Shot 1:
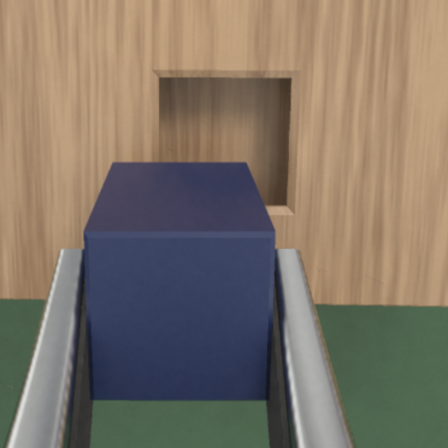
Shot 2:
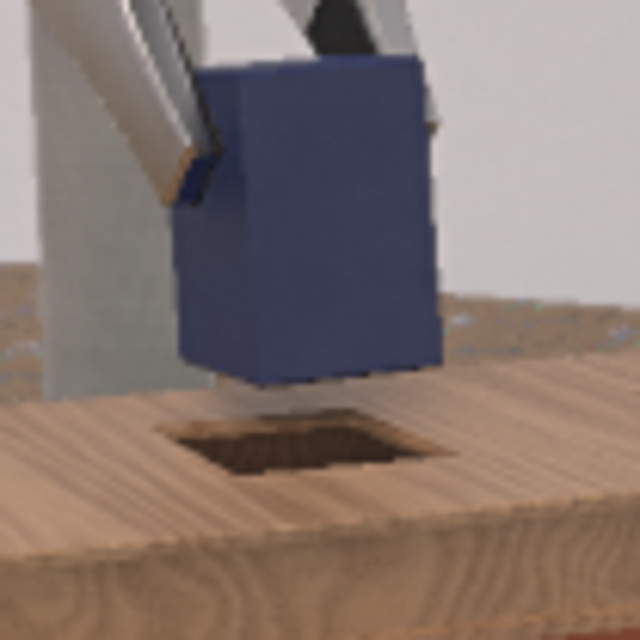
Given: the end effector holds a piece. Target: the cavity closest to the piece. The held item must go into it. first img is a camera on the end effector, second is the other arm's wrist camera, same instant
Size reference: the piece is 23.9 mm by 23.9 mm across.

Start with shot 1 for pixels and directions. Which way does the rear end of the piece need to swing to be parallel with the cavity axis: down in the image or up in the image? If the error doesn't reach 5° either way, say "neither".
neither
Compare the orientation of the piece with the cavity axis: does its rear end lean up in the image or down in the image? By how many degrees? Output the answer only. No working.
3° down
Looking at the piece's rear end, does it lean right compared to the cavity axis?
yes
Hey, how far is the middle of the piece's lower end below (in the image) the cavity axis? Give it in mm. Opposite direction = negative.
+14
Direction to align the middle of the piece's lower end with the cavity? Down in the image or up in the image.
up
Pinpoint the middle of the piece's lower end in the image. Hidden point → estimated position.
[179, 224]
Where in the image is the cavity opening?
[224, 143]
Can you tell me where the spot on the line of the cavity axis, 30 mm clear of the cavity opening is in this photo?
[232, 177]
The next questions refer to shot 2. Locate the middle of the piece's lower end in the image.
[308, 366]
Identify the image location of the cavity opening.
[298, 440]
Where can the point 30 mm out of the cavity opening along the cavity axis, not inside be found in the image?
[292, 189]
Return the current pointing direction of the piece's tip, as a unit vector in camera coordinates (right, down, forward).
[0.08, 1.00, 0.05]
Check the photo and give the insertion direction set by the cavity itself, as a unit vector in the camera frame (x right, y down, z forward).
[0.04, 1.00, 0.09]
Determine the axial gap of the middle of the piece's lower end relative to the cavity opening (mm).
6
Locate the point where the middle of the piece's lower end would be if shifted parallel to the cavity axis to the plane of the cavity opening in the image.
[309, 410]
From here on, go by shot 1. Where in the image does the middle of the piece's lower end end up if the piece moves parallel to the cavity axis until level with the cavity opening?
[180, 215]
